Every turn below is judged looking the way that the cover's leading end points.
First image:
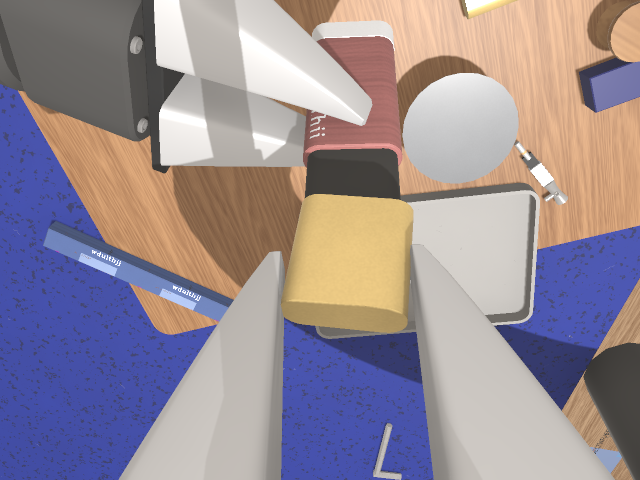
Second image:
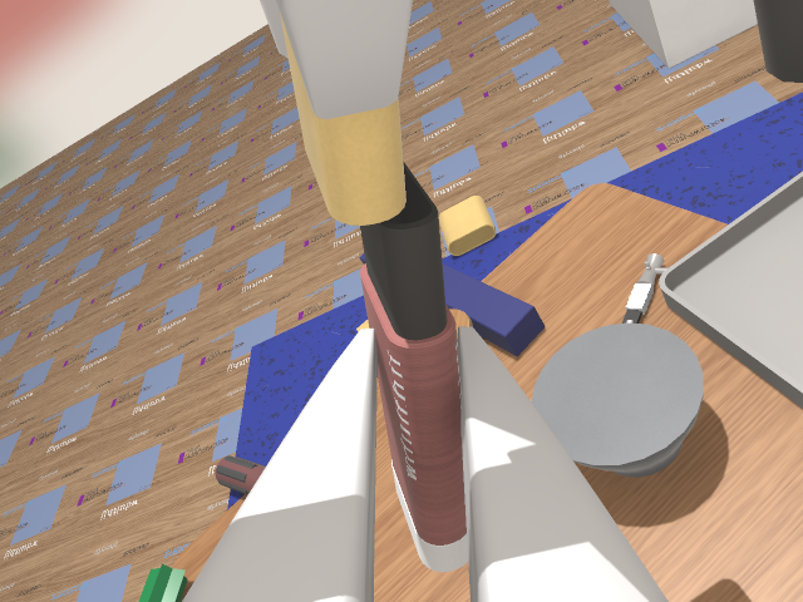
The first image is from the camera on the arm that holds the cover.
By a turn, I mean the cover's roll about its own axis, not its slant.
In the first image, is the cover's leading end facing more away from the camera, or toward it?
away
